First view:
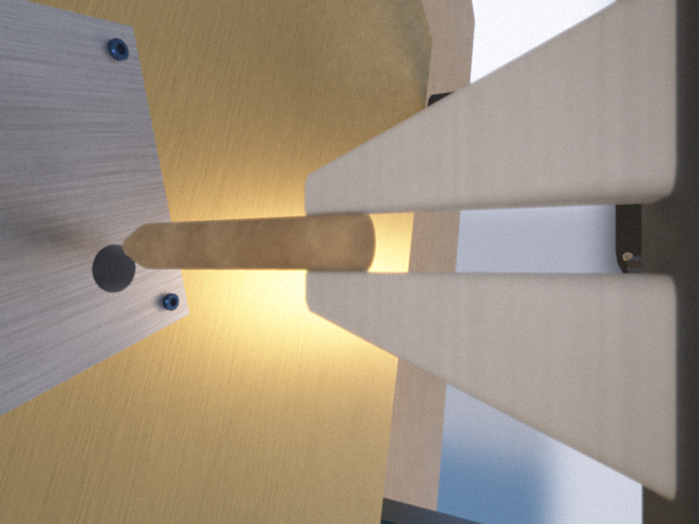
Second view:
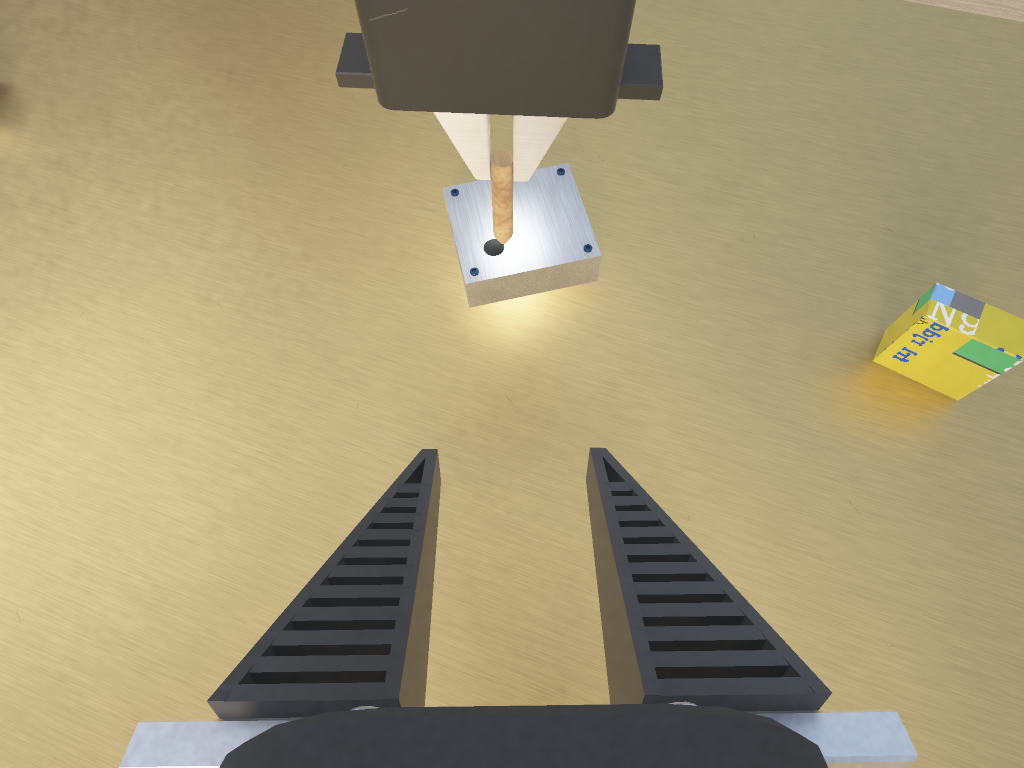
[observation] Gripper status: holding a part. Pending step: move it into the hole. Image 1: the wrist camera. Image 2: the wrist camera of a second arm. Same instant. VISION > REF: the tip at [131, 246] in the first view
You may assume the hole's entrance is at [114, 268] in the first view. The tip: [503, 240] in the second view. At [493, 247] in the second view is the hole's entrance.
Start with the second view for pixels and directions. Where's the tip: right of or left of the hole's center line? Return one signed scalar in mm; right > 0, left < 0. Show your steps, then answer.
Tip at [503, 240], hole at [493, 247]
Gap along the axis ≈ 5.0 mm
Pushed straight in, it lands at [503, 247]
Its miss has a component of 9.6 px right
Scale that way ≈ 2.03 px/mm
Offset = 9.6 / 2.03 = 4.7 mm
Final answer: +4.7
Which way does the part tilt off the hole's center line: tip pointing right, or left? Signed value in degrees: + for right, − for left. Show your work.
Tip at [503, 240]
50 mm back along its center line: [501, 162]
If it were straight, that would be at [498, 162]
The difference has a component of 3.6 px right
At about 2.44 px/mm, that's 3.6 / 2.44 = 1.5 mm
Its tail end leans asin(1.5 / 50) = 2° that way, so its tip points left
Final answer: -2
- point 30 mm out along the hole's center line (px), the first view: [228, 274]
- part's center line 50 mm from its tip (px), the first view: [352, 242]
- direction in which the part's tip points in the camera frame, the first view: [-0.92, 0.00, 0.40]
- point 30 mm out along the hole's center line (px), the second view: [490, 205]
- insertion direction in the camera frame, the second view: [0.03, 0.42, 0.91]
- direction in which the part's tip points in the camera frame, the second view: [0.00, 0.42, 0.91]
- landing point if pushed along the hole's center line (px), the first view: [114, 246]
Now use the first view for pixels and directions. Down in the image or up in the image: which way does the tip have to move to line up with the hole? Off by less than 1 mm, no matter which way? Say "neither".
down
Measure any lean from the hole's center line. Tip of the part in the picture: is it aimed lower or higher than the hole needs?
lower
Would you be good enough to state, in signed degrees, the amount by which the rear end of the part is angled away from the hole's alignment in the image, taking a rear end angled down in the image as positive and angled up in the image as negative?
-2°
